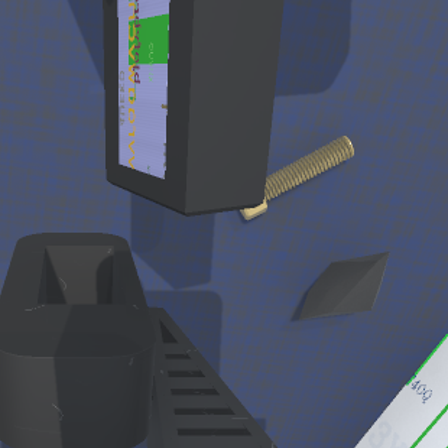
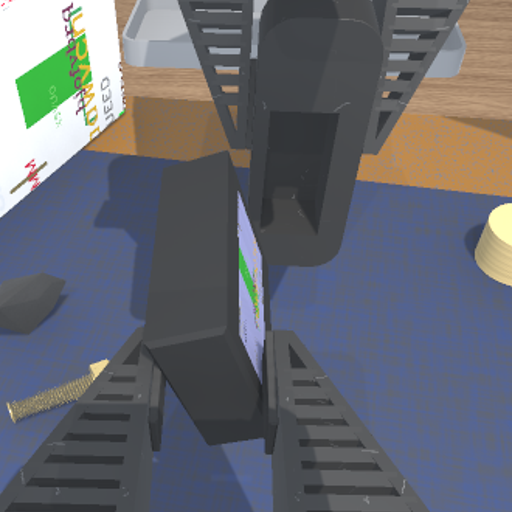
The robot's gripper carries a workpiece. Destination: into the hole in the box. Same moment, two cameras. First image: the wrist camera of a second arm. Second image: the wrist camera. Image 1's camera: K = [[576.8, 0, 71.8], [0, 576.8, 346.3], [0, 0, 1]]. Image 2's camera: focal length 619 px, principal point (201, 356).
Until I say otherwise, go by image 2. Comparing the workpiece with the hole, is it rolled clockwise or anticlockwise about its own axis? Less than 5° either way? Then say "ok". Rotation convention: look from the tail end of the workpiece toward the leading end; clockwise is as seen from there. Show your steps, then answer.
Across its leading end, its midline runs from (193, 224) to (245, 211)
Matched to the hole, that would run from (191, 217) to (246, 218)
So it's rolled about 19° anticlockwise
So: anticlockwise

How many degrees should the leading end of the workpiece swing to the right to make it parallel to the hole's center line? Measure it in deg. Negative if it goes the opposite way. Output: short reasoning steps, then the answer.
Leading end at (219, 218)
50 mm back along its center line: (216, 394)
If it were straight, that would be at (203, 393)
The difference has a component of 12.1 px to the right
At about 5.5 px/mm, that's 12.1 / 5.5 = 2.2 mm
Its tail end leans asin(2.2 / 50) = 3° that way, so its leading end points to the left
So: 3

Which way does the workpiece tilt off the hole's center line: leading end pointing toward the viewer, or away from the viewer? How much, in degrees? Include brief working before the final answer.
If it were straight, the workpiece would be seen about 39° from end-on
It's seen about 39° from end-on
Its tail end leans 39 - 39 = 0°
So: 0°

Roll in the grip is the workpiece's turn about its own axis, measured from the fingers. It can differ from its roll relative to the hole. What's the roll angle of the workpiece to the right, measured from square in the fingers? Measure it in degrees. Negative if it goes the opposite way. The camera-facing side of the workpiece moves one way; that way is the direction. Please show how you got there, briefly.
Across its leading end, its midline runs from (193, 224) to (245, 211)
Square in the fingers, that would run from (191, 217) to (246, 218)
So it's rolled about 19° to the left
So: -19
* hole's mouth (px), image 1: (80, 270)
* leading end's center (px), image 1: (175, 194)
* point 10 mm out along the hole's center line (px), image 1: (80, 220)
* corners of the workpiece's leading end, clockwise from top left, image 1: (111, 184), (166, 178), (255, 207), (187, 216)
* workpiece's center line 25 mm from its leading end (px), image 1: (180, 45)
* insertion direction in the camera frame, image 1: [0.00, 0.90, 0.44]
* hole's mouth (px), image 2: (295, 178)
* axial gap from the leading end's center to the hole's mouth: 14.6 mm
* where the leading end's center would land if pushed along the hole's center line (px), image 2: (222, 180)
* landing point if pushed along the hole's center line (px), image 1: (169, 268)
